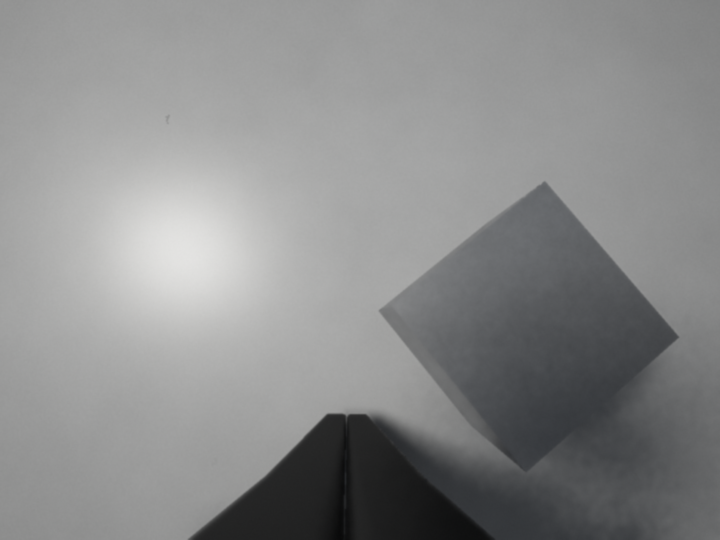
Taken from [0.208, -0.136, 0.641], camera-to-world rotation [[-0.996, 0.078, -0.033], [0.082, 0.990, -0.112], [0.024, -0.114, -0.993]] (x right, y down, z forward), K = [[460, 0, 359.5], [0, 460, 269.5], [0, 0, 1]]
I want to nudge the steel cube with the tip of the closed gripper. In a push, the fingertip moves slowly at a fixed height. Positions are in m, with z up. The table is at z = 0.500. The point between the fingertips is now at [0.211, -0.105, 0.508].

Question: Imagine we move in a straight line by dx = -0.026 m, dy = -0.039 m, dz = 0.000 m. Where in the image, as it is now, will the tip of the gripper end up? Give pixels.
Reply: [424, 291]

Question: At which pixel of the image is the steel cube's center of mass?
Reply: [501, 321]

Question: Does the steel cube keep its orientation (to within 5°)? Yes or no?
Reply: No
